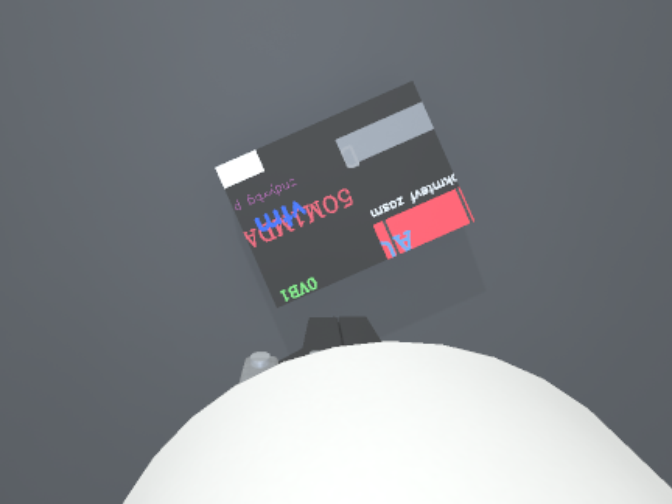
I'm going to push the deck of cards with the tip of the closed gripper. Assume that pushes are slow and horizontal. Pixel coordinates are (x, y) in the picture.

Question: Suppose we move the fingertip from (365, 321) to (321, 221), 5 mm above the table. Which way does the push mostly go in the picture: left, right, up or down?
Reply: up

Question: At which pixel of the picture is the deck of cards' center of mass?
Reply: (342, 191)

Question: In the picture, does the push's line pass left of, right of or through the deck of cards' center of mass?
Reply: Left of it

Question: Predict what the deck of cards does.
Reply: It slides, and turns clockwise by about 25° (seen from above).
